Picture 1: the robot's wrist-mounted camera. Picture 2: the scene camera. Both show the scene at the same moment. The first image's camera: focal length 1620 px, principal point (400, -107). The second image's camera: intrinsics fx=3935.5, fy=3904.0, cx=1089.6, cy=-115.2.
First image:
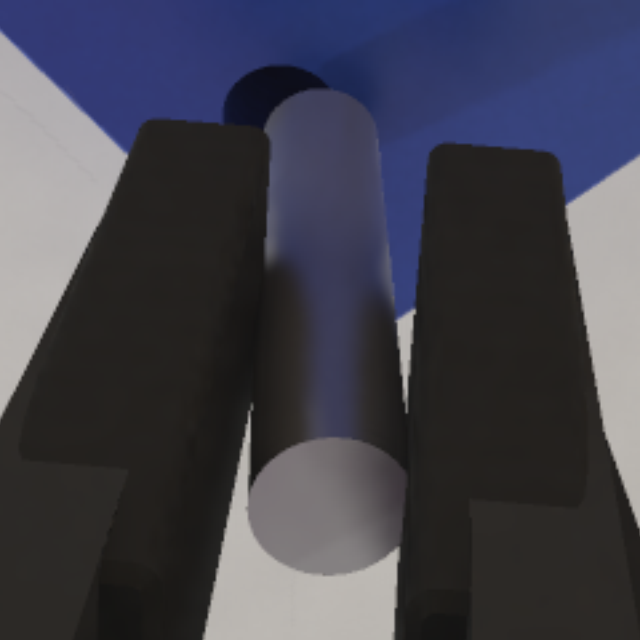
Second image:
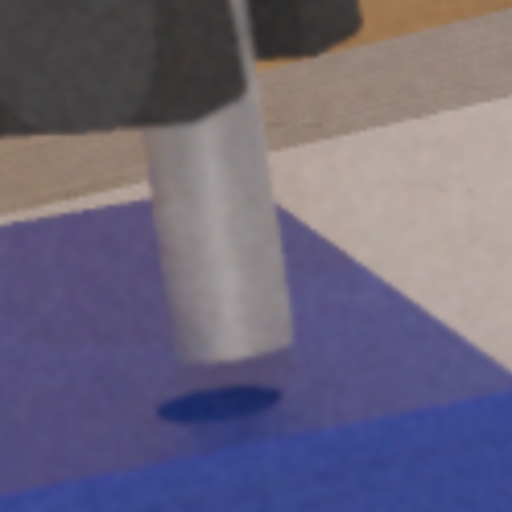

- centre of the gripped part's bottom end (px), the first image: (320, 141)
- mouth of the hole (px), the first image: (281, 117)
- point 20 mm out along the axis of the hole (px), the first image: (253, 320)
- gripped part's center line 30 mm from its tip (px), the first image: (330, 471)
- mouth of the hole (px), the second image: (219, 404)
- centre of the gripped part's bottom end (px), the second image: (234, 348)
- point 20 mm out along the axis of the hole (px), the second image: (180, 72)
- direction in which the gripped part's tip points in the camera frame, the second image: [0.12, 0.99, 0.09]
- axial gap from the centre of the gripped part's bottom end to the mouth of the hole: 2.6 mm
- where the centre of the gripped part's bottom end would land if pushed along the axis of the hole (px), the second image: (239, 391)
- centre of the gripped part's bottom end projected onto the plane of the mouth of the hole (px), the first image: (322, 118)

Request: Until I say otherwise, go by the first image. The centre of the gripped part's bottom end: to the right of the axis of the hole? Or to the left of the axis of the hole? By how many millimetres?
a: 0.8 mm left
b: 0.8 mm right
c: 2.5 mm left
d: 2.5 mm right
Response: d

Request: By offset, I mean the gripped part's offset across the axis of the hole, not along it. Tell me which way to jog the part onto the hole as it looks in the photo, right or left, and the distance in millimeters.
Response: Left, 2.5 millimeters

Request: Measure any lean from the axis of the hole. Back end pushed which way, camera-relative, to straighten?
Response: Away from the camera.

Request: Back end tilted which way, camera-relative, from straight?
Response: Toward the camera.

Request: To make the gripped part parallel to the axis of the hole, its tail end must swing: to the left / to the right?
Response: left

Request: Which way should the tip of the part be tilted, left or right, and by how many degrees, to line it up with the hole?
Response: Right, 3 degrees
